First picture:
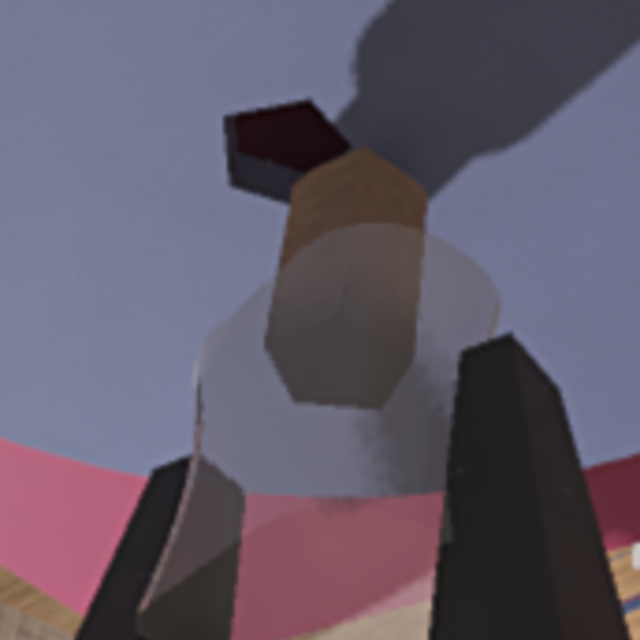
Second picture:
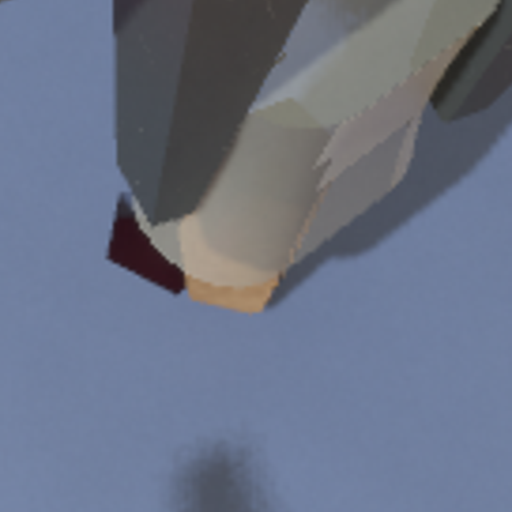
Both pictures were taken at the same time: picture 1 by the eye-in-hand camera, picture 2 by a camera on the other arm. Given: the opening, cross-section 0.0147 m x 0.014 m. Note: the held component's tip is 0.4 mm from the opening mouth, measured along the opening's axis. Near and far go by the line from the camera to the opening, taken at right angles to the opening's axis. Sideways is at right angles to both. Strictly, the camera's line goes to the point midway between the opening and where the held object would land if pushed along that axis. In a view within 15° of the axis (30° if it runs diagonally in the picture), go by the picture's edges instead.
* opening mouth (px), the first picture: [288, 156]
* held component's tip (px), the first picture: [362, 189]
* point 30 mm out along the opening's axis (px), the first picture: [243, 391]
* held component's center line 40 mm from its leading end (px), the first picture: [317, 523]
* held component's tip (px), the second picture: [227, 272]
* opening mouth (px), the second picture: [166, 236]
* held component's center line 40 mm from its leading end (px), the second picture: [324, 54]
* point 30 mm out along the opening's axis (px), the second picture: [229, 76]
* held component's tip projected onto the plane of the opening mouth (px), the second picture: [226, 274]
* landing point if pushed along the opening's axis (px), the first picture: [363, 186]
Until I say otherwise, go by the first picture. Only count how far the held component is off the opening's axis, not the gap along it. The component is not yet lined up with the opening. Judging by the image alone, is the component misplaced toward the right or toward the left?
Toward the right
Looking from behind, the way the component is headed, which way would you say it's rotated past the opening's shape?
Counterclockwise.
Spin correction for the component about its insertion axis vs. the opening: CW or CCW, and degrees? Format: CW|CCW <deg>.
CW 17
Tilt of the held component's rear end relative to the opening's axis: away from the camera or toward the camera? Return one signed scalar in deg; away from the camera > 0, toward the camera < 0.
0
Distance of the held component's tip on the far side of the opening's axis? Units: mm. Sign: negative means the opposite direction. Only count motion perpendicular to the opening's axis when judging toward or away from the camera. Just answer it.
+2
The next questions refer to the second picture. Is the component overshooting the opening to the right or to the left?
right
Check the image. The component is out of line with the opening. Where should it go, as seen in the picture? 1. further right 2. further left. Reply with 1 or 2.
2
